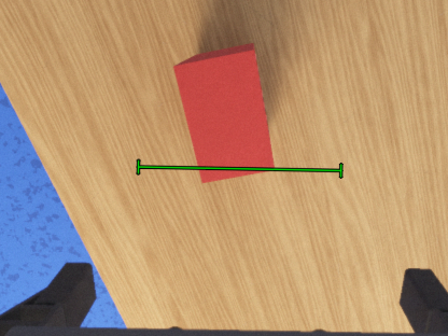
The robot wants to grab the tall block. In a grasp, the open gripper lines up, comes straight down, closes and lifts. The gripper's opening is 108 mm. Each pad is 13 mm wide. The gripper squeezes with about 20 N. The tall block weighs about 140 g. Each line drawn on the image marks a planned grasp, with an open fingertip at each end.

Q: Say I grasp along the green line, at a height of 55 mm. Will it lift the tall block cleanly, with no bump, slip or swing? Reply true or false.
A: false
